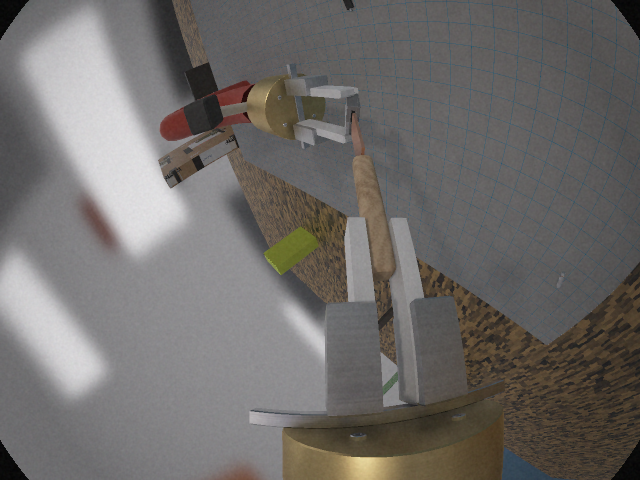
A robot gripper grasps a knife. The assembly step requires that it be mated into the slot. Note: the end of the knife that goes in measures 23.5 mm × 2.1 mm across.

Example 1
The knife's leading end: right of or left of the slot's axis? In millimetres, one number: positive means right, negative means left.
0

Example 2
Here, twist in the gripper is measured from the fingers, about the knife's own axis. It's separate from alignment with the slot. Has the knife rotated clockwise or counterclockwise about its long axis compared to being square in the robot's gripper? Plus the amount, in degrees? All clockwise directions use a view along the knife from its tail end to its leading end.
counterclockwise, 2.7°

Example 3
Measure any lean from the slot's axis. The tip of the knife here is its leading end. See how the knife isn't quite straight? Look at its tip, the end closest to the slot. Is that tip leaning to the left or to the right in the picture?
Left

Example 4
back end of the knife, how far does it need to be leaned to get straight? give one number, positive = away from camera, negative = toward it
-2.8°

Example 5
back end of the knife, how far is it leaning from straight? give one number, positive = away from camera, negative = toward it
+2.8°

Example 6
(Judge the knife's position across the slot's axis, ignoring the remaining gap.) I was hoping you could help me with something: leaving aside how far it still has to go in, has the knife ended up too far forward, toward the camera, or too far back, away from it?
forward

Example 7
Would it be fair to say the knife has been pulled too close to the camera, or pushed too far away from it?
pulled

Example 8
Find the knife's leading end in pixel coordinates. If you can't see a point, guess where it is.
[352, 121]

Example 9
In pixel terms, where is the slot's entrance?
[352, 123]

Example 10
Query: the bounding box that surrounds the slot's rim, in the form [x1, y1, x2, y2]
[349, 110, 355, 135]

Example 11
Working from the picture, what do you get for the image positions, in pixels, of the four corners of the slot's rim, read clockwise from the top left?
[351, 110], [355, 110], [352, 135], [349, 135]

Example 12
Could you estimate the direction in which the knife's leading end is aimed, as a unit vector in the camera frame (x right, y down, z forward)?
[-0.01, -0.84, 0.54]

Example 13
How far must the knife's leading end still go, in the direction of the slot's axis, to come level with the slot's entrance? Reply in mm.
0 mm

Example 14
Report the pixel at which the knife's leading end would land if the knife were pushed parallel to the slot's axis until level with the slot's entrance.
[352, 120]

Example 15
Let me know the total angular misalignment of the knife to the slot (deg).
6.1°
